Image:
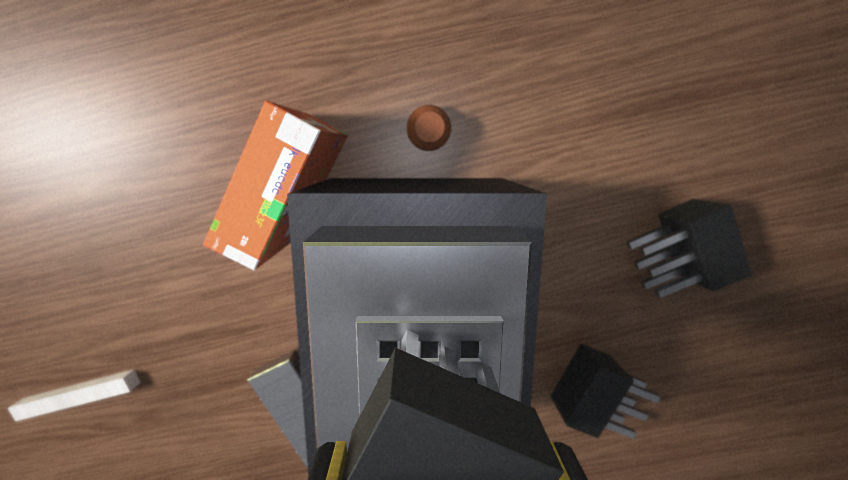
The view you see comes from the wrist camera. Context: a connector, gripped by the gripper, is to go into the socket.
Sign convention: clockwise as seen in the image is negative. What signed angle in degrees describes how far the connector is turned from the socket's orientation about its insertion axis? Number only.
-26

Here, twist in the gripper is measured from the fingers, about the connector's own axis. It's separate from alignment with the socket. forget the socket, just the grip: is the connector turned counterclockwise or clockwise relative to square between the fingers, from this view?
clockwise

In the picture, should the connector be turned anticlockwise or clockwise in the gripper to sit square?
anticlockwise

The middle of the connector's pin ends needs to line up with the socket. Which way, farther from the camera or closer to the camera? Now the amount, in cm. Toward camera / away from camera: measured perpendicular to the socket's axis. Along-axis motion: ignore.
closer, 0.04 cm
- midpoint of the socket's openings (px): (429, 369)
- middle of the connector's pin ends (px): (437, 370)
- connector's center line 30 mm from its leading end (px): (445, 445)
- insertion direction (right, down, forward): [0.00, -0.23, 0.97]
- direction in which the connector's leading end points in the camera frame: [0.00, -0.23, 0.97]

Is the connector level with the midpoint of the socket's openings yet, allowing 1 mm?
yes
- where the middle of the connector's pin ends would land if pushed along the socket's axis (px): (437, 369)
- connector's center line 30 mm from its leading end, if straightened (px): (445, 445)
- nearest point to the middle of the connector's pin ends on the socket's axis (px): (429, 369)
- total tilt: 0 degrees
